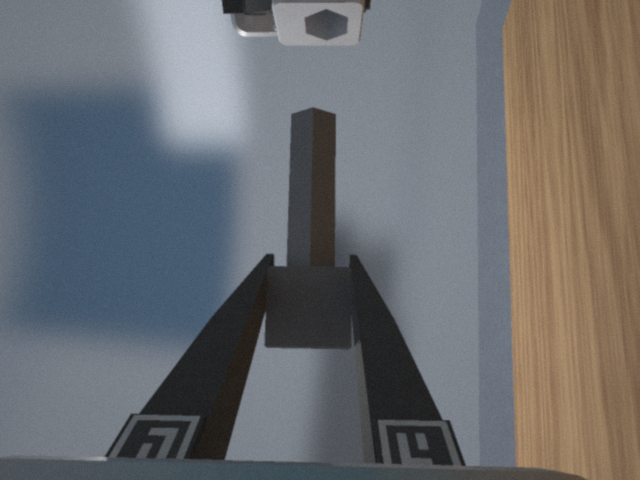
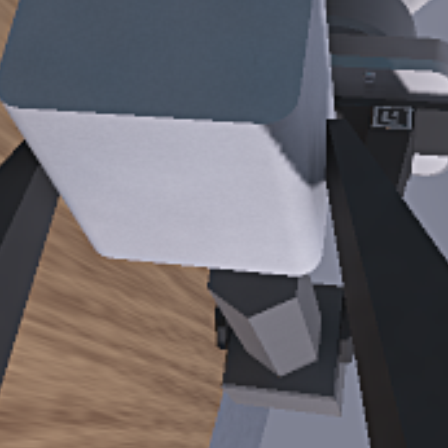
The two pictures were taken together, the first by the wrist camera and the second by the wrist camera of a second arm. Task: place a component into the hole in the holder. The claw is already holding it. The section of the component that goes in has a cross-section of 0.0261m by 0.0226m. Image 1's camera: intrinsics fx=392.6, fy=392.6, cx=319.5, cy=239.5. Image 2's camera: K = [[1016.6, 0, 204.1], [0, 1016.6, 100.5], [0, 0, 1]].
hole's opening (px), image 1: (326, 25)
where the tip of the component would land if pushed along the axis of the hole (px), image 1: (315, 22)
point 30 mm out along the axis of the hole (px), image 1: (325, 78)
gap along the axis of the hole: 54.2 mm
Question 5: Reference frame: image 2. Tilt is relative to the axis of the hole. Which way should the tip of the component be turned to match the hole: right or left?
Right
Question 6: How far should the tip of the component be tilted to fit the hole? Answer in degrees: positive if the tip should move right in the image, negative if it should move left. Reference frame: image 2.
+2.2°
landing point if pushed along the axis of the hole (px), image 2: (225, 170)
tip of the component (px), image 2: (254, 267)
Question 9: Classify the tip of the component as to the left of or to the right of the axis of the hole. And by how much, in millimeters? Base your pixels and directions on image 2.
right, 6.4 mm
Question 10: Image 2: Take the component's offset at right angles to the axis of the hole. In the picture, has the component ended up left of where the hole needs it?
No
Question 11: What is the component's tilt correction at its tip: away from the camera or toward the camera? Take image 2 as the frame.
The tip needs 4.9° away from the camera.
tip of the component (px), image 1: (314, 120)
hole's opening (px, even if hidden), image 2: (196, 180)
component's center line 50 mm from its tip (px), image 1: (312, 213)
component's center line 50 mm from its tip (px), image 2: (275, 314)
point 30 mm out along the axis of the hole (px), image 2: (216, 237)
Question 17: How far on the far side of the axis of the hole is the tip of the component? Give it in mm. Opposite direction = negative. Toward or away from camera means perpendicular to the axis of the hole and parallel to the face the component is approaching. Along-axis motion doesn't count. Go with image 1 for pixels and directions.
-2.5
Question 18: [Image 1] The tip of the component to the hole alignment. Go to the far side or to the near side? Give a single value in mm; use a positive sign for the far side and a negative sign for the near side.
2.5
